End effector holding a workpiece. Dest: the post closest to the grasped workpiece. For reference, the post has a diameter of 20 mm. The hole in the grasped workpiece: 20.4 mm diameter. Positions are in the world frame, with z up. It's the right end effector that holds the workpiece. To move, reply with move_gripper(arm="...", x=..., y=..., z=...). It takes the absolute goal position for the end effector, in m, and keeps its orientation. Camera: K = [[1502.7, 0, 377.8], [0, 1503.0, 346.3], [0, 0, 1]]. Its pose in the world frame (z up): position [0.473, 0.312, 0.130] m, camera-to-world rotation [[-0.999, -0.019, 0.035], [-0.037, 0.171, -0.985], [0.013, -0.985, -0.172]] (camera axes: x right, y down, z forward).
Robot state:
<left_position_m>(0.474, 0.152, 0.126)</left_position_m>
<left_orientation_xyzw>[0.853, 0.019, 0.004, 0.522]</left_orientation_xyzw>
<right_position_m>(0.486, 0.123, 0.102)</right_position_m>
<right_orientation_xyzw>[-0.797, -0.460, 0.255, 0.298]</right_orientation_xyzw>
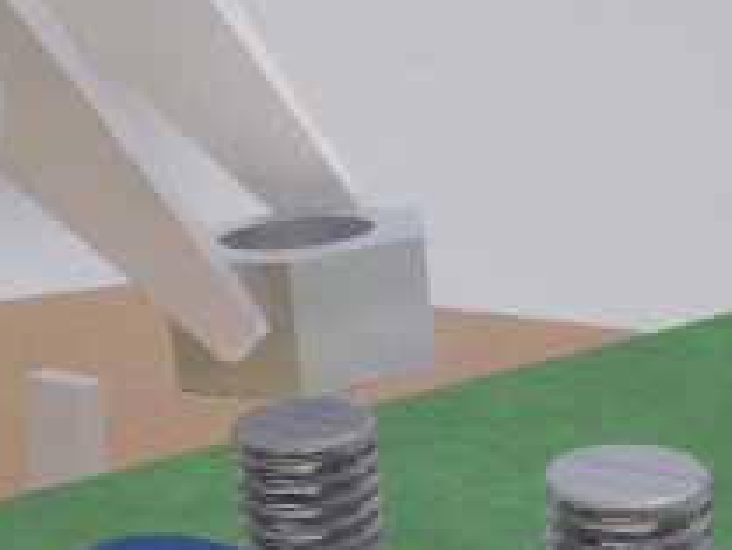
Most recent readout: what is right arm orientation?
[-0.797, -0.460, 0.255, 0.298]
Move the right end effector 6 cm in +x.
move_gripper(arm="right", x=0.546, y=0.123, z=0.102)
